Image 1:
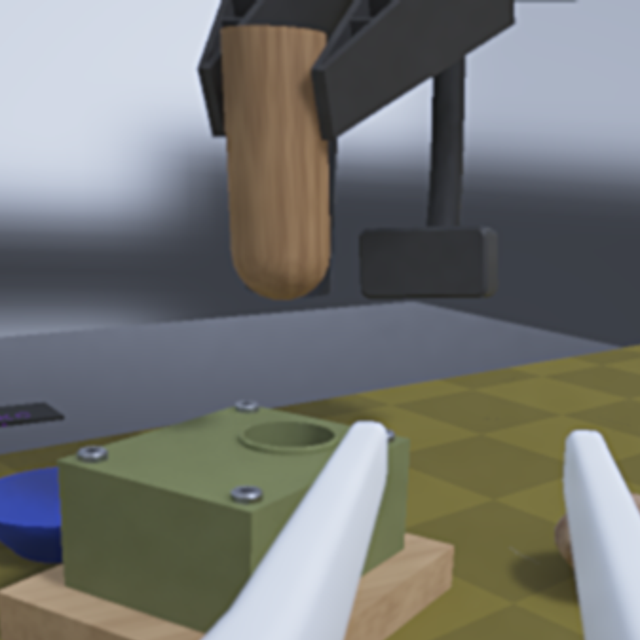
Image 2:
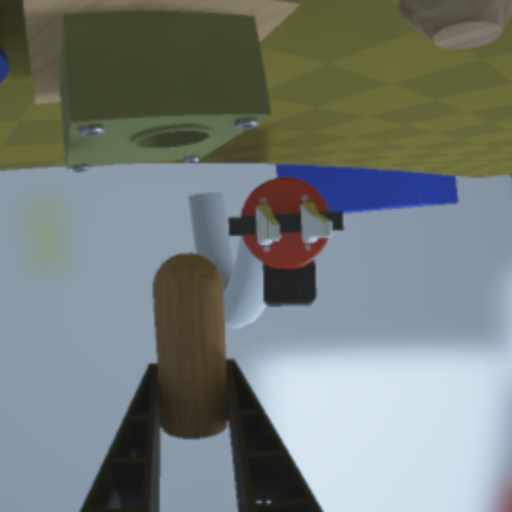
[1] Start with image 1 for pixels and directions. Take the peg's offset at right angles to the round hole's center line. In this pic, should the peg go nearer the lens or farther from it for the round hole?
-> Farther
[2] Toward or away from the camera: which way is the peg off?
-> Toward the camera
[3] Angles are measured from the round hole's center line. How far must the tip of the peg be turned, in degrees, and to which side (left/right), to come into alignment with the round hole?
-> 3 degrees, left
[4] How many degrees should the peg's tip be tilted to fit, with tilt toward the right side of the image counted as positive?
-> -3°
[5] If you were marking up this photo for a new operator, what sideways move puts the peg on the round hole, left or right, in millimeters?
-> Right, 2 mm
